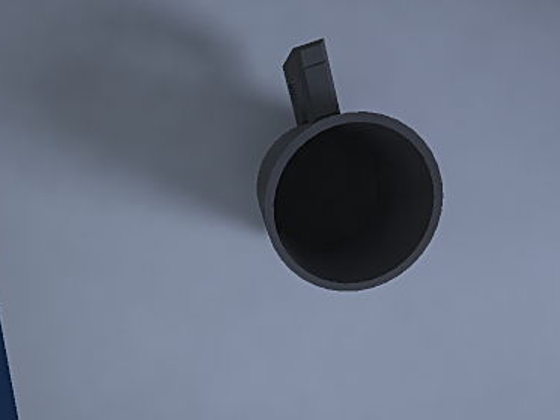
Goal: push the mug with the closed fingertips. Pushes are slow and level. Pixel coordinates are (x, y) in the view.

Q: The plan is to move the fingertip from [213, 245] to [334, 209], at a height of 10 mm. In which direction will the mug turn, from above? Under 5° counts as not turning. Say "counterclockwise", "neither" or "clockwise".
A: counterclockwise
